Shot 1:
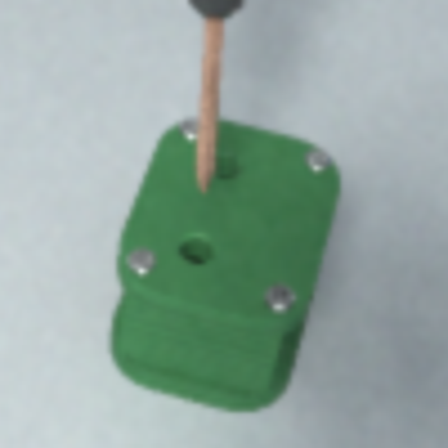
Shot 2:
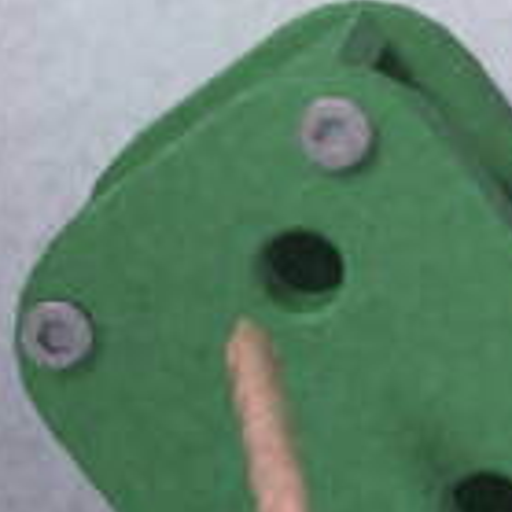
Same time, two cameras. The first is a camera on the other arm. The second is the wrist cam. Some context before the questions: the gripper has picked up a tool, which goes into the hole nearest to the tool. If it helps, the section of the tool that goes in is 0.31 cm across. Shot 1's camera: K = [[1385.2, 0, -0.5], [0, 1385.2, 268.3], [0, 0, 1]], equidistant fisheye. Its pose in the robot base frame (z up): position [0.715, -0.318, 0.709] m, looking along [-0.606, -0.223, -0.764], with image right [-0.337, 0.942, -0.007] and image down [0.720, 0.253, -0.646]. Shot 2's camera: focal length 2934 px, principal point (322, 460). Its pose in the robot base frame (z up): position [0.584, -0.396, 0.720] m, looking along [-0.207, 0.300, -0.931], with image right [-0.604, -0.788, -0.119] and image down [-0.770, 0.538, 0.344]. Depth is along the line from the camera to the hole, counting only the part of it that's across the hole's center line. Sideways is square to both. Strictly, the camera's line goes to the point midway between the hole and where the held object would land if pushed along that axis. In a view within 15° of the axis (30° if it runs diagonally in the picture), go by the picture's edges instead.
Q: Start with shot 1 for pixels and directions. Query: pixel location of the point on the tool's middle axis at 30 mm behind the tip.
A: (214, 29)

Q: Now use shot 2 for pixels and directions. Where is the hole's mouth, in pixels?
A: (301, 275)

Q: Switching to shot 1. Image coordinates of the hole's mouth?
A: (197, 248)

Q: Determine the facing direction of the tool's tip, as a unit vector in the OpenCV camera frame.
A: [0.02, 0.83, 0.56]

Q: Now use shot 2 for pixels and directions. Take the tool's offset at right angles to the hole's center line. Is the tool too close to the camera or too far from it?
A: Too close

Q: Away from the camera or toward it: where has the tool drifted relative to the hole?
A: Toward it

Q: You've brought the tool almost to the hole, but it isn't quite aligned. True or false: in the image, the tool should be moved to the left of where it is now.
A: False

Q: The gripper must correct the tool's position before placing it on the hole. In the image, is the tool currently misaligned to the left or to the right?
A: To the left

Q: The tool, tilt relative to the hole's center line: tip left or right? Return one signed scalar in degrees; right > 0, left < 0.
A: -16

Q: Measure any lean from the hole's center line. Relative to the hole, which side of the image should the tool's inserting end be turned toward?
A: Right

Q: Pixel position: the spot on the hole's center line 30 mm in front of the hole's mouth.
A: (238, 417)

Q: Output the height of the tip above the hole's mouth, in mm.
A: 17 mm

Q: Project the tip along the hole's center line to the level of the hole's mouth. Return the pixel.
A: (279, 246)

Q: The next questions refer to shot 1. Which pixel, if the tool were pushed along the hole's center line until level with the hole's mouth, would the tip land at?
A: (193, 258)

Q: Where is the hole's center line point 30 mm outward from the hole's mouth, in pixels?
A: (215, 126)

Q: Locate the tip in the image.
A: (203, 192)

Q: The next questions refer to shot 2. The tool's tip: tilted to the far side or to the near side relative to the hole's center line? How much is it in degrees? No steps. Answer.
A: Near side, 2°

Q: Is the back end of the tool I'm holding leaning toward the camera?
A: No.

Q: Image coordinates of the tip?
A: (244, 319)
